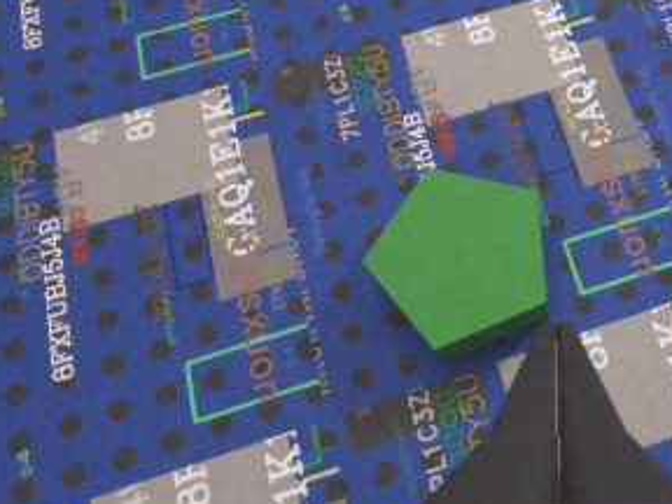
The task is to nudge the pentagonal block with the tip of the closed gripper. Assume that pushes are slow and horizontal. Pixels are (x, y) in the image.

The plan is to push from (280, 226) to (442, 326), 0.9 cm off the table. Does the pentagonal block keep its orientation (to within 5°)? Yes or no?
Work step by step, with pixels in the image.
In the image, it goes mostly right.
The center of mass is at (465, 261). Projected to the push's height, it's at (467, 265).
The push's line passes below the center of mass.
Pushing right, below the center of mass, turns it counterclockwise.
Answer: No
